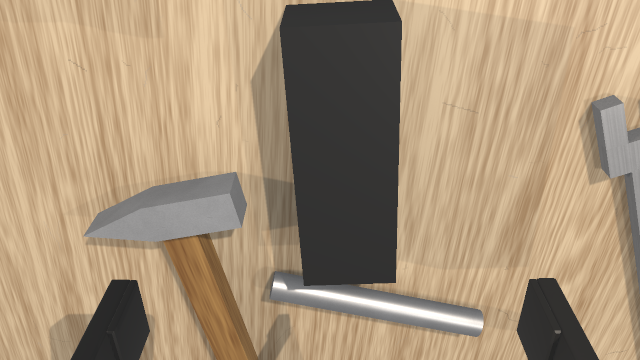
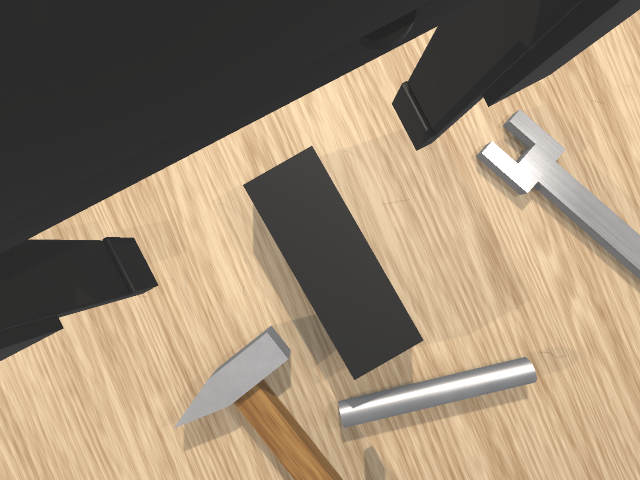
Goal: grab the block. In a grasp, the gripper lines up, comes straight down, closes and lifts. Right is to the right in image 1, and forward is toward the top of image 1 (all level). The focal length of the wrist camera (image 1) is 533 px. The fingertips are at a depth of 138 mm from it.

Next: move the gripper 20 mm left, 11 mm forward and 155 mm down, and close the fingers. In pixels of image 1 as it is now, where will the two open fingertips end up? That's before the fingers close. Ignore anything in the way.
(192, 65) and (389, 63)

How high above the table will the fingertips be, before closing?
18 mm

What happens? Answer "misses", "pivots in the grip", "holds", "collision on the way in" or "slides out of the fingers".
collision on the way in
